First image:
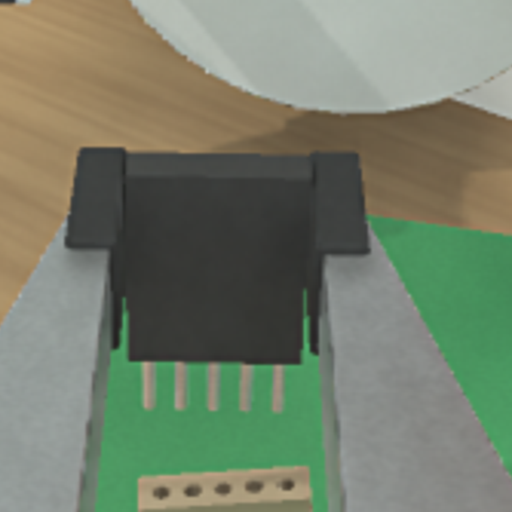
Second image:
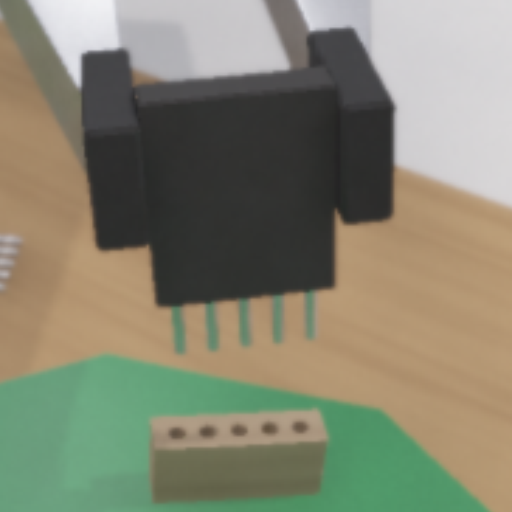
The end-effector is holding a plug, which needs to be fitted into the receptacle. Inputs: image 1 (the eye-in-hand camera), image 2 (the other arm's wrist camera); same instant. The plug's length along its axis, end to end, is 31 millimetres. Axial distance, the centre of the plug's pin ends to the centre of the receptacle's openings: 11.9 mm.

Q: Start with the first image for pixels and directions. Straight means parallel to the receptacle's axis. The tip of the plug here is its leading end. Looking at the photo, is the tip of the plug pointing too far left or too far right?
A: It's pointing too far left.
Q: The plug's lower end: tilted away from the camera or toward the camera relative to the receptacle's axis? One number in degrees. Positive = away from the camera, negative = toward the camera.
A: 0
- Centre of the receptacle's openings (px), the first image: (223, 487)
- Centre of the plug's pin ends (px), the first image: (213, 406)
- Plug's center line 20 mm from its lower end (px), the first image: (216, 254)
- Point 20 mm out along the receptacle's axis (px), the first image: (206, 347)
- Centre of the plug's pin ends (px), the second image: (246, 343)
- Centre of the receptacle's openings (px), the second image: (239, 429)
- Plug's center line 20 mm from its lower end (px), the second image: (239, 184)
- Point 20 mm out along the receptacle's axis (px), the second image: (252, 282)
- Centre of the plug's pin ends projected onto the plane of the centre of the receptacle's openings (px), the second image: (238, 428)
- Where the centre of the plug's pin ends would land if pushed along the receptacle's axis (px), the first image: (223, 489)
